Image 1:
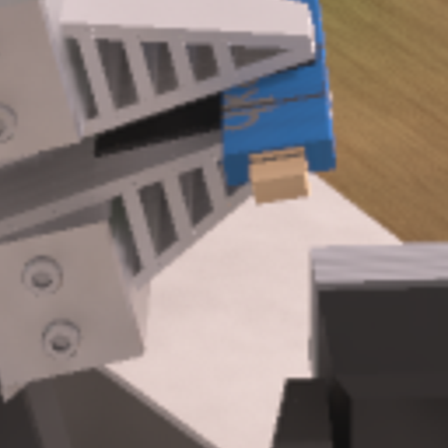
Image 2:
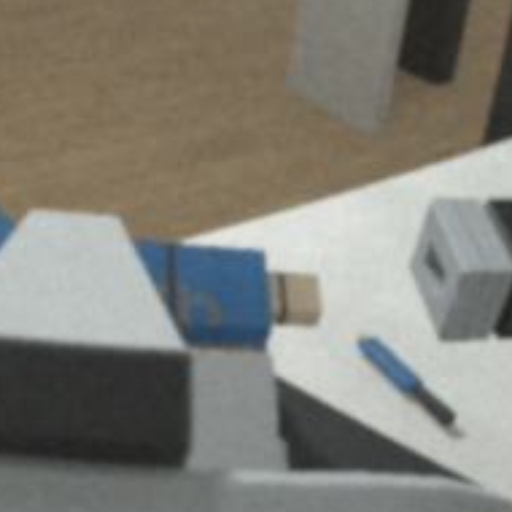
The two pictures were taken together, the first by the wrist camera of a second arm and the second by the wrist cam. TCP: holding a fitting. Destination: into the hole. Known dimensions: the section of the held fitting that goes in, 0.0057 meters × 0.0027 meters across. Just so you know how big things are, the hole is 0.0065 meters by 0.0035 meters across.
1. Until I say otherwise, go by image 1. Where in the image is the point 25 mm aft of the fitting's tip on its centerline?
x=276, y=87

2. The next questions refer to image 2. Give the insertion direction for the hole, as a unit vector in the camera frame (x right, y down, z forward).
[0.99, 0.06, 0.10]

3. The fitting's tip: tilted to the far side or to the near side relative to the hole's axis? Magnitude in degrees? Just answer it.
Near side, 1.9°

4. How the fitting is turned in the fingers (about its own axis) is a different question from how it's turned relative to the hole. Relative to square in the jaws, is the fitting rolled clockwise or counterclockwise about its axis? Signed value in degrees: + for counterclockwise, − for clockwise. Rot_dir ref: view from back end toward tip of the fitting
3.9

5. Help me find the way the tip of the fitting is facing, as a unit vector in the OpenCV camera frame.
[0.99, 0.10, 0.05]

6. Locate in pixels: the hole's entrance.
x=434, y=268

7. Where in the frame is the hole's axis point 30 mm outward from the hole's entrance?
x=202, y=266

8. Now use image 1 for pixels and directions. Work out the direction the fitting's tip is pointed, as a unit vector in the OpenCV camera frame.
[-0.02, 0.27, -0.96]

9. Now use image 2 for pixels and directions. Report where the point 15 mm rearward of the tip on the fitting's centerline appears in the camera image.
x=187, y=292

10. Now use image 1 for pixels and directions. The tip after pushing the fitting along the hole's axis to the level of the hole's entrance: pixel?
x=294, y=276

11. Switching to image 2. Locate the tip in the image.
x=317, y=300

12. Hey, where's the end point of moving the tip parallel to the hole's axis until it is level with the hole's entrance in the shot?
x=460, y=299

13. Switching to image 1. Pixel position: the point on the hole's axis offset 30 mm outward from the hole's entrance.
x=352, y=159

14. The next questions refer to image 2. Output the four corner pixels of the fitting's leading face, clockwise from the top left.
x=318, y=273, x=323, y=313, x=317, y=327, x=312, y=288

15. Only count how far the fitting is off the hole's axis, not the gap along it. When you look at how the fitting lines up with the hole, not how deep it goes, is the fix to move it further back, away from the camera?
Yes

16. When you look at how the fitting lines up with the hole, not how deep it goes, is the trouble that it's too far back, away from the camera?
No

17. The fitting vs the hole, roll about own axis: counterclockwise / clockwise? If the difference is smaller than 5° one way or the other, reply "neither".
Clockwise

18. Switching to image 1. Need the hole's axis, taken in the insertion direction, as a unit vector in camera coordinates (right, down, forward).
[0.04, 0.26, -0.97]

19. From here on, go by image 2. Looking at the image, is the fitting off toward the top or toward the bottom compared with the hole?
It's off toward the bottom of the image.

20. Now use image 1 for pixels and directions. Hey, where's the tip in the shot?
x=280, y=189

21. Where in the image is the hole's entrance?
x=386, y=299

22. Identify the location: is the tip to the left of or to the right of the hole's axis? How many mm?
Left, 8 mm

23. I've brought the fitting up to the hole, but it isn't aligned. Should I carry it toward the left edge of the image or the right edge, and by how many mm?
The right edge, 8 mm
